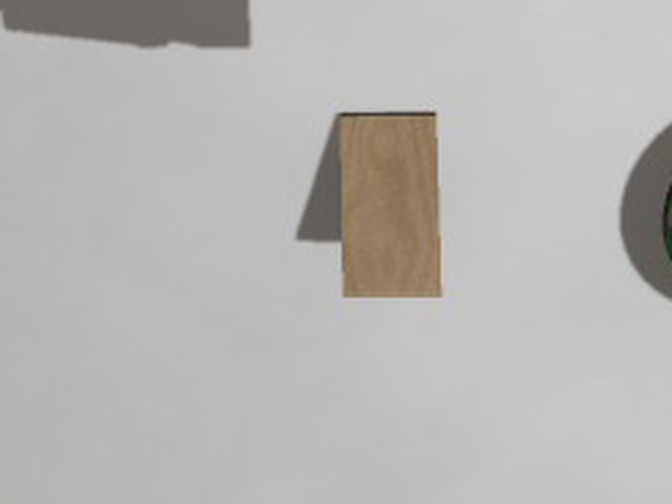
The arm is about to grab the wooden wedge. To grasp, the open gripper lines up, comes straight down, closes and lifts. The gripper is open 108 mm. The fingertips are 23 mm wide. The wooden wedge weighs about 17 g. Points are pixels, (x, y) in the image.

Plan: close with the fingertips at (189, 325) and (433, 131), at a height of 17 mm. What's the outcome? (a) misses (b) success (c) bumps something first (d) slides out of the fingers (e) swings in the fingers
d
